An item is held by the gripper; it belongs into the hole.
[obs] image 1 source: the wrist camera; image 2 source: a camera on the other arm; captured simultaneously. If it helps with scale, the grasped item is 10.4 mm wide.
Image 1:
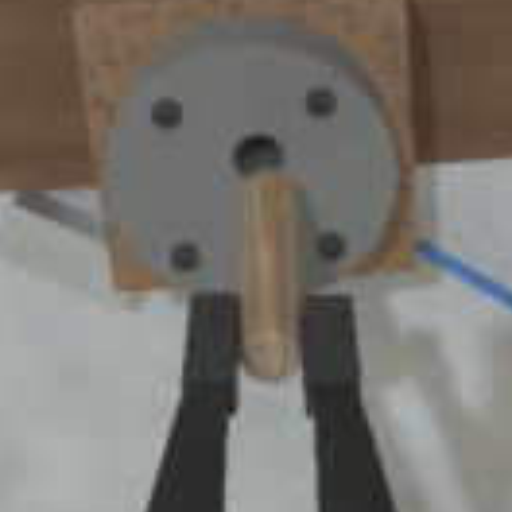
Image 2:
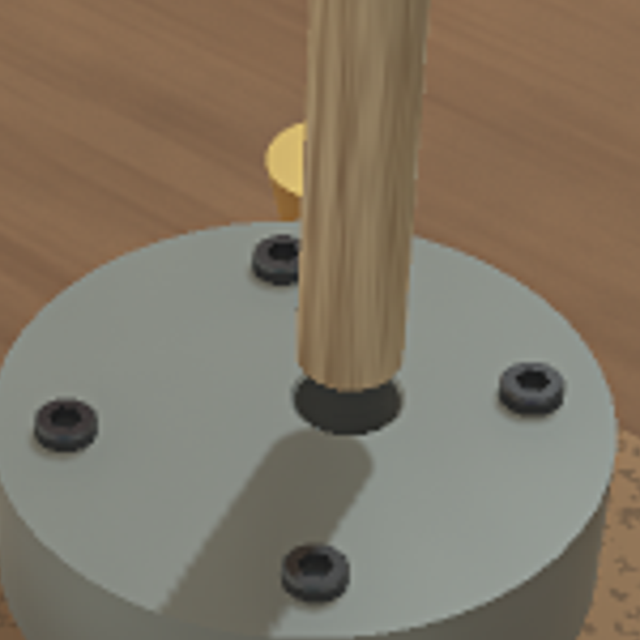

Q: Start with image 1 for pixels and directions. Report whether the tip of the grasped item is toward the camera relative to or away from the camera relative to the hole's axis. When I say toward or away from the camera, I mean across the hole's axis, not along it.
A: Away
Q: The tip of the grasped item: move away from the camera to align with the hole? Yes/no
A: No
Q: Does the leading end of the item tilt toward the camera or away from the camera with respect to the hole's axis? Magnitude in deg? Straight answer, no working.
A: 0.0 deg
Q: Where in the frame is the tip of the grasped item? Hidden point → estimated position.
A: (271, 188)
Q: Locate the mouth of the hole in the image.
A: (259, 158)
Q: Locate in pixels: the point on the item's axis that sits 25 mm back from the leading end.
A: (271, 247)
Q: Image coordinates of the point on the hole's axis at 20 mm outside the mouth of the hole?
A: (258, 202)
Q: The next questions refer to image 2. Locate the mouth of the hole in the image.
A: (347, 397)
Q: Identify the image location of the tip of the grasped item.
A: (349, 361)
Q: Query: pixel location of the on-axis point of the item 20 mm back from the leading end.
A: (358, 200)
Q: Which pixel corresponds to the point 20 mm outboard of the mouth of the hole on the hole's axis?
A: (356, 242)
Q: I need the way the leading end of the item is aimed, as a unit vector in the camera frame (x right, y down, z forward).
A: [0.09, 0.71, 0.69]
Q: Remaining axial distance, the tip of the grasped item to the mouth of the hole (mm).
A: 8.1 mm
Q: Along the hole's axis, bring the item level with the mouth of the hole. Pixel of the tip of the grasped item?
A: (345, 422)
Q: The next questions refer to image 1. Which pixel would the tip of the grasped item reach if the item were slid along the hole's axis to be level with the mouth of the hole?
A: (271, 171)
